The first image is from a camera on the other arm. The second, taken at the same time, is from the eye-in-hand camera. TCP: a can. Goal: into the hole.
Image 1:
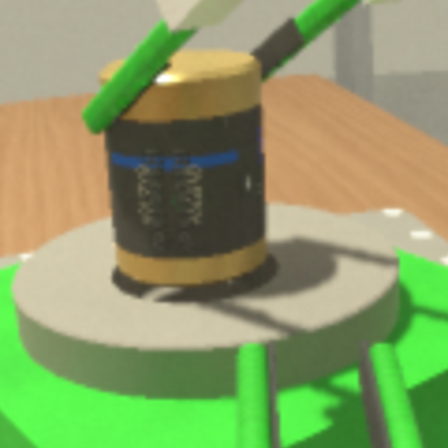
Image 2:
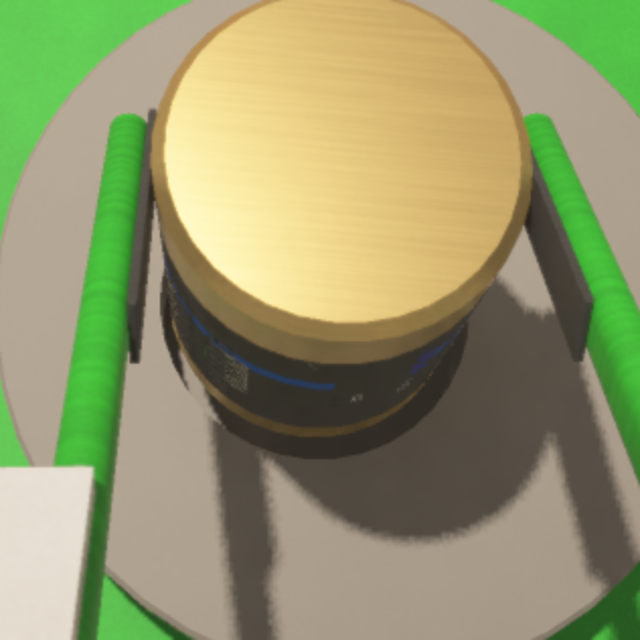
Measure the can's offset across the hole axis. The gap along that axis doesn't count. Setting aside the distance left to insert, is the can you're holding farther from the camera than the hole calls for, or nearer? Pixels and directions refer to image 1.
Nearer
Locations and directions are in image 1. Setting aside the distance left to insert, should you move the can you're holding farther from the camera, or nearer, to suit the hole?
Farther
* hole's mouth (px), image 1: [194, 269]
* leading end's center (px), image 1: [192, 260]
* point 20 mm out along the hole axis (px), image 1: [191, 214]
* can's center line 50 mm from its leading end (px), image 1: [182, 118]
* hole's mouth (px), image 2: [315, 297]
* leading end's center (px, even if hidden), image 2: [310, 294]
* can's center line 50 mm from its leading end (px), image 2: [331, 196]
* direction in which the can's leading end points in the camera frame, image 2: [-0.03, 0.47, 0.88]
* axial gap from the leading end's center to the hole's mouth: 4 mm
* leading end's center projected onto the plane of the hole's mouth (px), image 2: [309, 300]
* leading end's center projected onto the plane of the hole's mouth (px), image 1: [193, 270]
